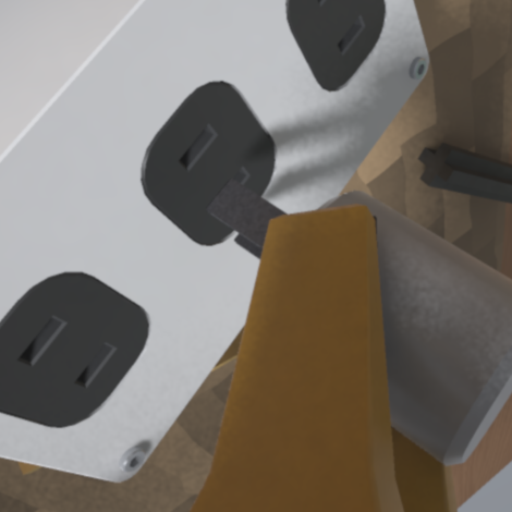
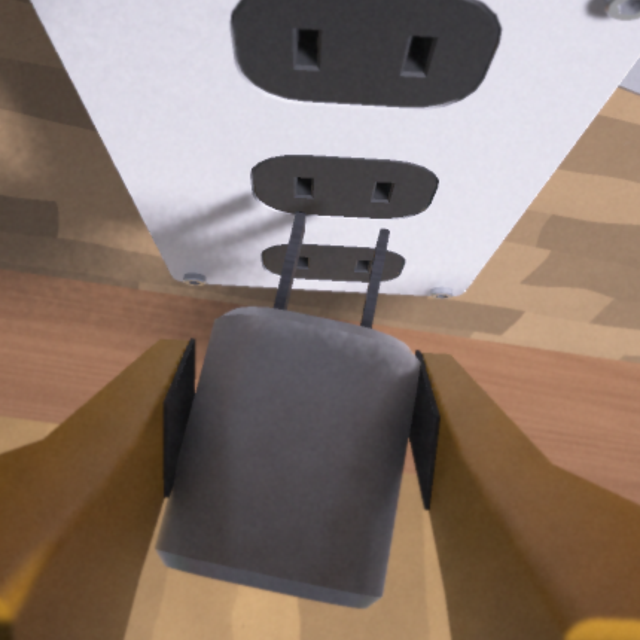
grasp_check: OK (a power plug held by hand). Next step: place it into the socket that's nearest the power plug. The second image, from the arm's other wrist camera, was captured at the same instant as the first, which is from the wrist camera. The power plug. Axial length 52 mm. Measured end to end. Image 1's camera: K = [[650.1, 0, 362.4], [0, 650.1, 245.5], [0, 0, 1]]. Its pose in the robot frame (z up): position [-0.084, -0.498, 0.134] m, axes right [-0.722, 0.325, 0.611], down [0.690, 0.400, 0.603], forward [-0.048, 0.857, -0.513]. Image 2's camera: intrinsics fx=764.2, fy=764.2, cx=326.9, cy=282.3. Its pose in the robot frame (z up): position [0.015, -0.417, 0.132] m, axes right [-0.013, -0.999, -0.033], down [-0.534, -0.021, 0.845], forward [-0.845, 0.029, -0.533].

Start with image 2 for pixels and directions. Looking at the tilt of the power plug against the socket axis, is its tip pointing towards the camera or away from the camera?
Away
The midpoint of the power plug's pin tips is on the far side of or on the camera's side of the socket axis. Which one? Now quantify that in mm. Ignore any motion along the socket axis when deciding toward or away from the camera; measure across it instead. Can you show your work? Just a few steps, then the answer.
Image 2: tip at (342, 227), socket at (343, 190)
Image 1: tip at (232, 211), socket at (216, 168)
Let g be the gap along the axis, d the offset away from image 2's camera, and s the offset to the right in image 2
s ≈ 0.1 mm
In image 2 it looks 5.6 mm out along the axis: 0.91 g + 0.41 d = 5.6
In image 1 it looks 5.0 mm across the axis (down is positive): -0.97 d - 0.22 s = 5.0
Solving: g = 8.5 mm, d = -5.2 mm
Answer: Camera's side, 5.2 mm
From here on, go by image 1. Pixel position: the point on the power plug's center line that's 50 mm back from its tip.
(496, 387)
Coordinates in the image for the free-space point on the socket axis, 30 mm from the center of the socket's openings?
(352, 239)
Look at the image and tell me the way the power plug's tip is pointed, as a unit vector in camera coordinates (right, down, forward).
[-0.80, -0.50, 0.34]
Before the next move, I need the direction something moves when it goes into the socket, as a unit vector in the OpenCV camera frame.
[-0.78, -0.41, 0.47]
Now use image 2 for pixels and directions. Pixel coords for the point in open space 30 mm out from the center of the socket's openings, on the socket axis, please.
(335, 374)
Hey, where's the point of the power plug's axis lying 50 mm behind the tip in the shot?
(268, 573)
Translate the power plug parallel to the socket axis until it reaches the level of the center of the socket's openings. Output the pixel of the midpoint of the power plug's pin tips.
(344, 176)
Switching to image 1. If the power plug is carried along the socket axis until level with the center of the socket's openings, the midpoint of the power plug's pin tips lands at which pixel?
(198, 192)
